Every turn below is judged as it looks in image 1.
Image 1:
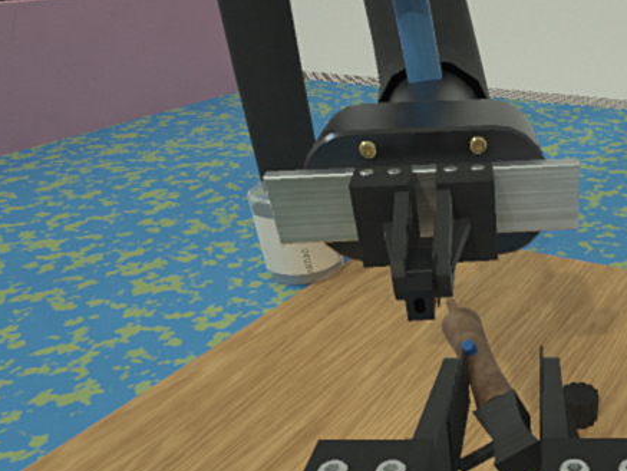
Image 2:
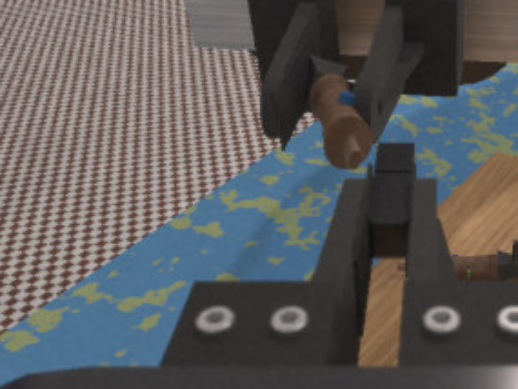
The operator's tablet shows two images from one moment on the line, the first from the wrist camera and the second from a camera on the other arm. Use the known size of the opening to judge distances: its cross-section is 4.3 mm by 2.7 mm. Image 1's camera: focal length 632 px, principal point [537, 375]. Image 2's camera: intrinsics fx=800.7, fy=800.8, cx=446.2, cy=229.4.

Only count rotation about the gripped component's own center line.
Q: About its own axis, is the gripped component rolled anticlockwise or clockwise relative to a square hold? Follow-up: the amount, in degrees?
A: anticlockwise, 20 deg
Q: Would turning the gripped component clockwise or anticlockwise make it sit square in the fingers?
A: clockwise
